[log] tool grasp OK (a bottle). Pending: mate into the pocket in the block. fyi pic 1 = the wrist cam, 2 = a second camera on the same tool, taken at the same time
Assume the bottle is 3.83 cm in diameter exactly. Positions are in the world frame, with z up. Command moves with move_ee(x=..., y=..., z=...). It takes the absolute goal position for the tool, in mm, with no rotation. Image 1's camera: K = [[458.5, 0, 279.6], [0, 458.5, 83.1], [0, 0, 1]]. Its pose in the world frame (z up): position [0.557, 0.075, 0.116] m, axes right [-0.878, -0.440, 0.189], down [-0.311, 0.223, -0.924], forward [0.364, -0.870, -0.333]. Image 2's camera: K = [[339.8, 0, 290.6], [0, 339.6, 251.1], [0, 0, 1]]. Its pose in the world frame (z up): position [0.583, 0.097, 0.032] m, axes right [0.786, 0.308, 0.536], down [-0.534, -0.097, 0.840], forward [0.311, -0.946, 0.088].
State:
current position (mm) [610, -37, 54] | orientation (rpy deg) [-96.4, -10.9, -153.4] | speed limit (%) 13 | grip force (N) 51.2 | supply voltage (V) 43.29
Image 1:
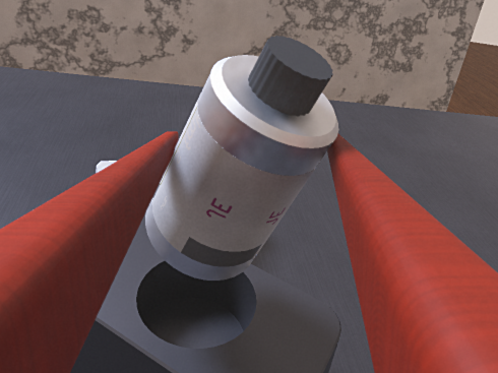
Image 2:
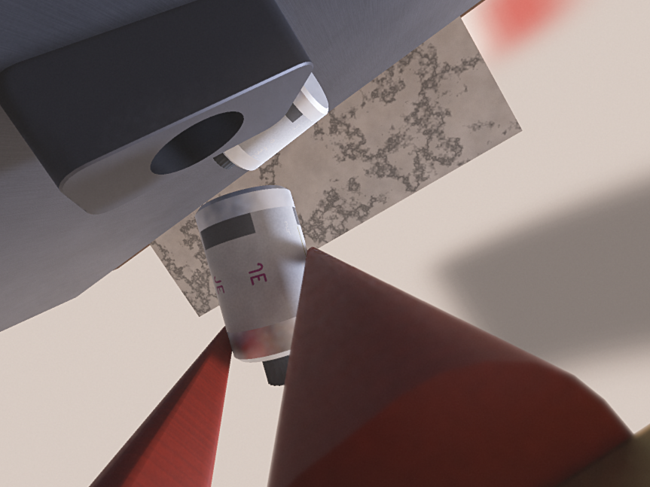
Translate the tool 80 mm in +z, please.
move_ee(x=610, y=-37, z=134)

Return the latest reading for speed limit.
13%

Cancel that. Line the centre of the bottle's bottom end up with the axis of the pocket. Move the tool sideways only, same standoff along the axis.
move_ee(x=608, y=-38, z=54)
